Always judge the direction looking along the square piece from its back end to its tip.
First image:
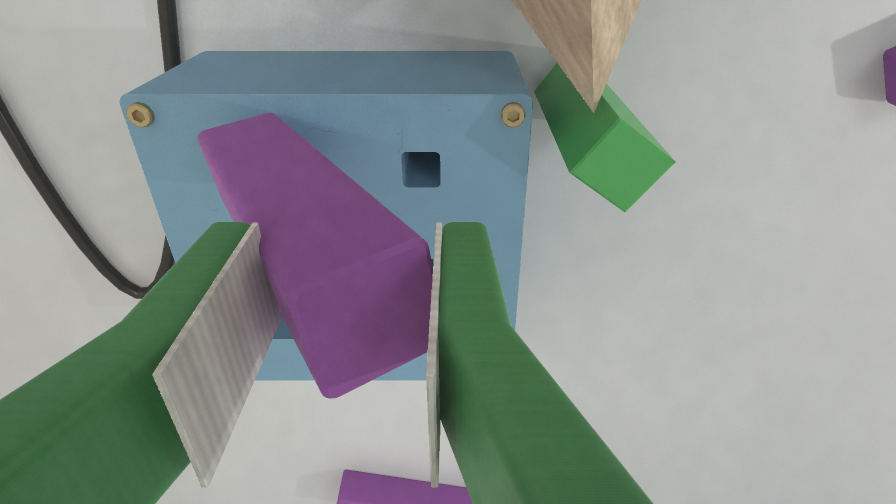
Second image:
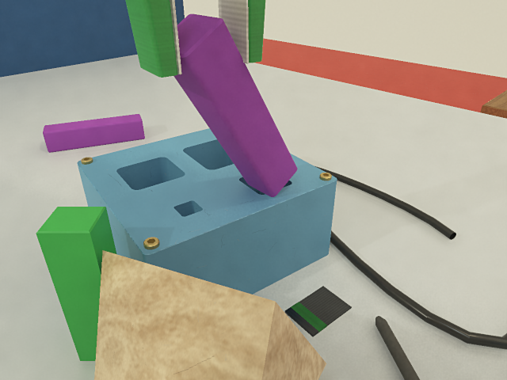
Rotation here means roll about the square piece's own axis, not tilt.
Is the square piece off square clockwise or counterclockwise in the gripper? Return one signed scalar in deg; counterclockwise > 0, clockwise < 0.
9
